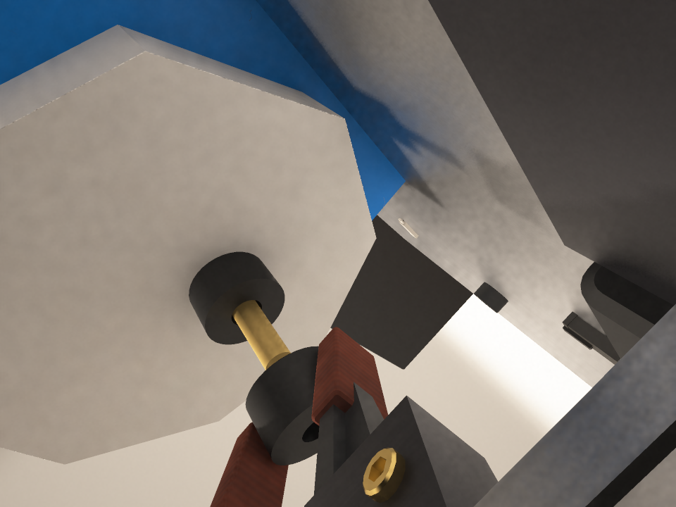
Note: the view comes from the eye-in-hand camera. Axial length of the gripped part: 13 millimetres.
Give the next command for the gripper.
It's lined up and straight, so guide it straight on.
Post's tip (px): (279, 363)
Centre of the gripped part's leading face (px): (291, 382)
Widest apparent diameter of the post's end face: 31 px
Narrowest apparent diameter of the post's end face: 16 px
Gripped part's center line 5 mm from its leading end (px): (302, 398)
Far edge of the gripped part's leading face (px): (303, 400)
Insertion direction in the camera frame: [-0.55, -0.56, 0.62]
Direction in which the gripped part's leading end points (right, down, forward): [-0.55, -0.56, 0.62]
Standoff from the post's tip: 6 mm
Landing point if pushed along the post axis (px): (279, 363)
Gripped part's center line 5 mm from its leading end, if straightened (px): (302, 398)
